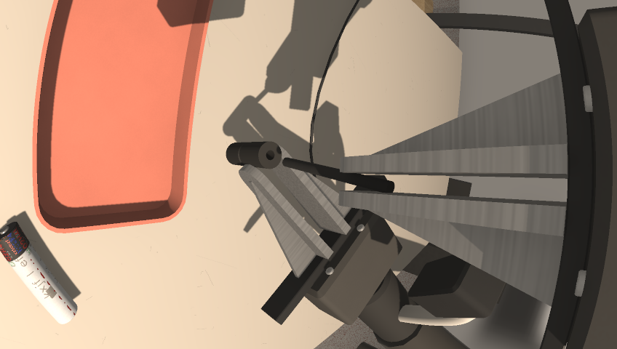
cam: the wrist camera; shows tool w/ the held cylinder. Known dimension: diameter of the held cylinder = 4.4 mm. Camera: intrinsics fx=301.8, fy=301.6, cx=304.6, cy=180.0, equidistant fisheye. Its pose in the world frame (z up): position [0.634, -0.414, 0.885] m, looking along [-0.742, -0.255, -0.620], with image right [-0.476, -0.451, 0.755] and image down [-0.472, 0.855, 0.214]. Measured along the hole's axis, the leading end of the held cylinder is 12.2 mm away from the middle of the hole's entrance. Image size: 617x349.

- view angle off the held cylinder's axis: 35°

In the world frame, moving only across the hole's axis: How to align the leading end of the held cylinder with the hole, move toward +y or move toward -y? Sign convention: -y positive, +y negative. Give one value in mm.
2

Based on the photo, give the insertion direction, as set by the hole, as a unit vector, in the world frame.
[-0.24, 0.00, -0.97]
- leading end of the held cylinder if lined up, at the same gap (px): (284, 155)

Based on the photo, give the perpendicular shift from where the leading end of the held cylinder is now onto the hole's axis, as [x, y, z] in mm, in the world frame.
[2.4, -1.7, -0.6]

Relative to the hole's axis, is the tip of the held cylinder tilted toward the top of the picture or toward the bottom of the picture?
up
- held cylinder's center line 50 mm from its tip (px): (370, 182)

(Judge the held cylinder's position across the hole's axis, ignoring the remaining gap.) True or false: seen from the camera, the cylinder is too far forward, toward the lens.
False

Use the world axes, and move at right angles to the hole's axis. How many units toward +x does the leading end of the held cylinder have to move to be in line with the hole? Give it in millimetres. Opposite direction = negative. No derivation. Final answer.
2
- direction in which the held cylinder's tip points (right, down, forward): [-0.61, -0.19, 0.77]
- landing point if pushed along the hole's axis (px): (272, 160)

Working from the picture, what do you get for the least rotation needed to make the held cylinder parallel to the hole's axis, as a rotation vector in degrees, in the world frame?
[4, 3, -1]
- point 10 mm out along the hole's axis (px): (281, 155)
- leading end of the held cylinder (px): (286, 161)
